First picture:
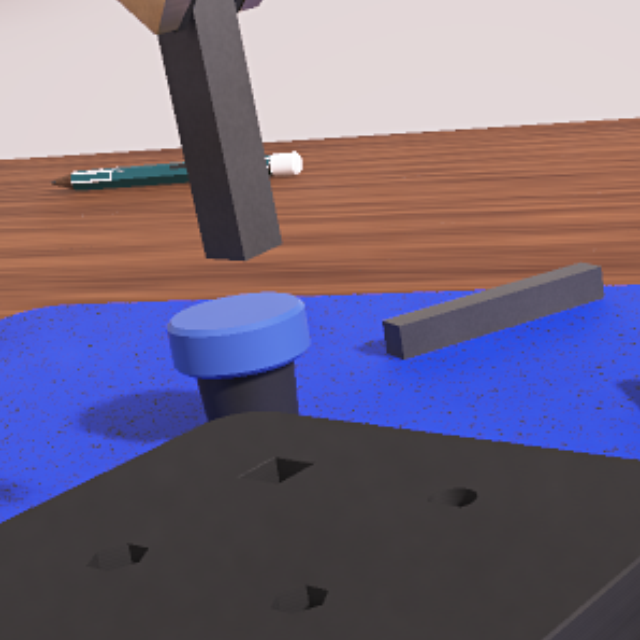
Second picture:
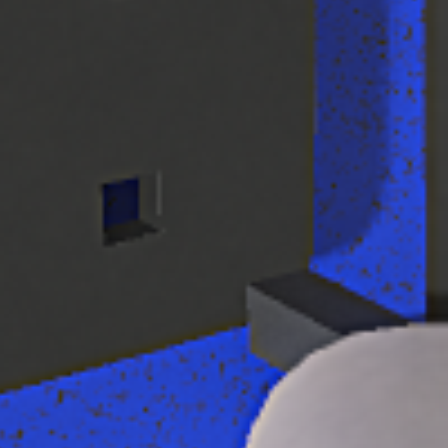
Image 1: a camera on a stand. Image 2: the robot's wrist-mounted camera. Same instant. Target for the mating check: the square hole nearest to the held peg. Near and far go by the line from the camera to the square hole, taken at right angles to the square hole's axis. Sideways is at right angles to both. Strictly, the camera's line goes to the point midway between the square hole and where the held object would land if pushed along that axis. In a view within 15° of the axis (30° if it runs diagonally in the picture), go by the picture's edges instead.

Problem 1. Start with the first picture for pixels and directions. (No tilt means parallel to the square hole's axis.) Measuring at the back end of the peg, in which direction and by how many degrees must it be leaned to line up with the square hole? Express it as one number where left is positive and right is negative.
-2°

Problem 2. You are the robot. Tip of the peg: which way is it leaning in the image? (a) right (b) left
a

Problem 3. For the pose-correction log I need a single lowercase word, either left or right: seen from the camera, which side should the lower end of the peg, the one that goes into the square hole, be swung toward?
left

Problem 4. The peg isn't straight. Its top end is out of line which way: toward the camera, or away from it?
toward

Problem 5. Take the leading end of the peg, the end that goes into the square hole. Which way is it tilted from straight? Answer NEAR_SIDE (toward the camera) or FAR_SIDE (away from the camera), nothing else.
FAR_SIDE

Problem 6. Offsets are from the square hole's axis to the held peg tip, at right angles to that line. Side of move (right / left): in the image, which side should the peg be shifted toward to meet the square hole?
Left

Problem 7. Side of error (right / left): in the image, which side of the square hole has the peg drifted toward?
Right

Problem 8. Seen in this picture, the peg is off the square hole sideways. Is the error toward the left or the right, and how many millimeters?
Toward the right, 0.9 mm
